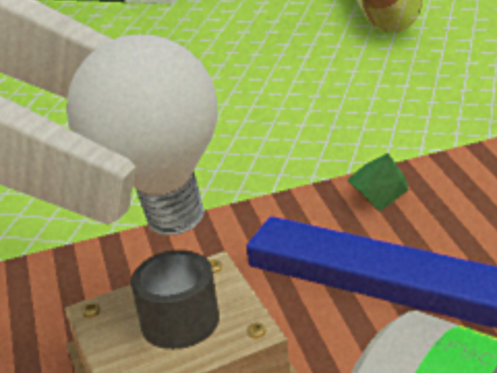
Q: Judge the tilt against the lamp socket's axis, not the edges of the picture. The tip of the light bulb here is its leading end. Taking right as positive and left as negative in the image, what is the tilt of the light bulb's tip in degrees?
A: 5°

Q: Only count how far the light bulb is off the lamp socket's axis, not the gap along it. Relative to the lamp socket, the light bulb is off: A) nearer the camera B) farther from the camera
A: B

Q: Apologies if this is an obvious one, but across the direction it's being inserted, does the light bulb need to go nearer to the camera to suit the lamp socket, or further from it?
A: nearer

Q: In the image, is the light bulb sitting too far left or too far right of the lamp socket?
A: Right

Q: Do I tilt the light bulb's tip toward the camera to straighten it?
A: Yes.

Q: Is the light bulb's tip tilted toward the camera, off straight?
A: No.

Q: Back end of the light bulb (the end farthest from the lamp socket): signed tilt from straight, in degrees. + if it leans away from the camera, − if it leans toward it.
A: -8°
